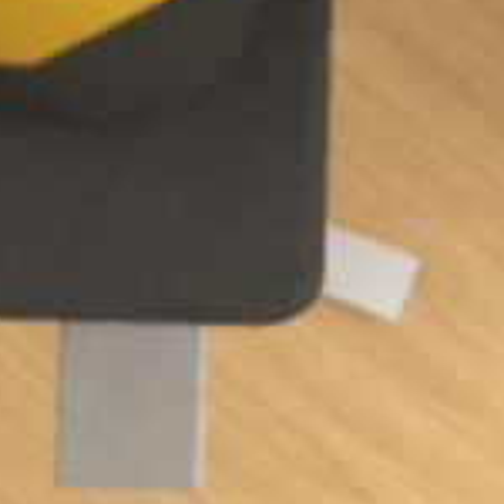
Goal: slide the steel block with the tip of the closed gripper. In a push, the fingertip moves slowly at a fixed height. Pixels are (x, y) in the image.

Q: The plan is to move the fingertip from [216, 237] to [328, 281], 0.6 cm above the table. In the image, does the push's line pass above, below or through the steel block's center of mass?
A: Below it

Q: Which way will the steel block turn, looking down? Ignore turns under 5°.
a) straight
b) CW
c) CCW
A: c
